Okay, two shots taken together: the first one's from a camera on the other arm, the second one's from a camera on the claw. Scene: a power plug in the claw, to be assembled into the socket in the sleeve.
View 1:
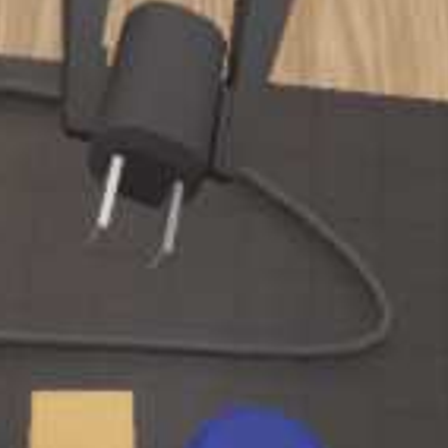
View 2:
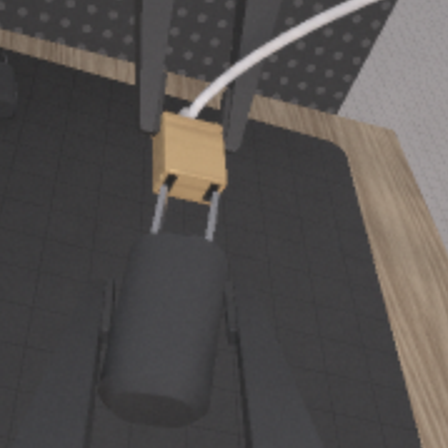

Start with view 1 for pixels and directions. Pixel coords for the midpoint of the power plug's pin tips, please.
(128, 249)
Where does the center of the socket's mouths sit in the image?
(82, 406)
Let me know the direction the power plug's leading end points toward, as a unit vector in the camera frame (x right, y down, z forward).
[-0.18, 0.85, -0.49]
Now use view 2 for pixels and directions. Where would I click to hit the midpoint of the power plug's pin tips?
(189, 196)
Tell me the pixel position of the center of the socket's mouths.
(189, 188)
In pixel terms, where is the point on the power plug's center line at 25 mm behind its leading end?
(175, 274)
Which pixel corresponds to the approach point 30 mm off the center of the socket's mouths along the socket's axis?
(194, 275)
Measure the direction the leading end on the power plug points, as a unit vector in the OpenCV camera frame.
[0.14, -0.77, 0.62]
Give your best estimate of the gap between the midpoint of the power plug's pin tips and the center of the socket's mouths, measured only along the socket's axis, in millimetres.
21.3
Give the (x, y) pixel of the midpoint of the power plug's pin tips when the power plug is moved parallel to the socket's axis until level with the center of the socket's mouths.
(186, 134)
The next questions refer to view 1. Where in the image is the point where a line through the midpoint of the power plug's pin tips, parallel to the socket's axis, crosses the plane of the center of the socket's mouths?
(131, 342)
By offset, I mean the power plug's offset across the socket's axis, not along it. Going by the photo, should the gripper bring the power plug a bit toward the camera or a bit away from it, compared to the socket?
A bit away from the camera, 19.5 mm.
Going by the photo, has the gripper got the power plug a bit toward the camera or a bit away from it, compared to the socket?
A bit toward the camera, 19.5 mm.
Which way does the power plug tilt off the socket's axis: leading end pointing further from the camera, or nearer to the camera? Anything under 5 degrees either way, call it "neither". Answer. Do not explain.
neither
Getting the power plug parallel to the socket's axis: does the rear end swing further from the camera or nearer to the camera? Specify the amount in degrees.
0.0 degrees
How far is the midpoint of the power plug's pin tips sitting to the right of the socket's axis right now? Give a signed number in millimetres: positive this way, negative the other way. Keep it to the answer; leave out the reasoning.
+9.0
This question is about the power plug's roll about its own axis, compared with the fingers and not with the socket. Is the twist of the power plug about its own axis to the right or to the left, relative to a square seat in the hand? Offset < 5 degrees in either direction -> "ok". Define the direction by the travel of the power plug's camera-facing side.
ok
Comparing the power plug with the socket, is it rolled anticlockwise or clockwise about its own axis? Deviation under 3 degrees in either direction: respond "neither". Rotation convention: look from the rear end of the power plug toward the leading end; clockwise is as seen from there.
Anticlockwise
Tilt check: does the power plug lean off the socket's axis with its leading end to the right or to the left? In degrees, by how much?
10.5 degrees left
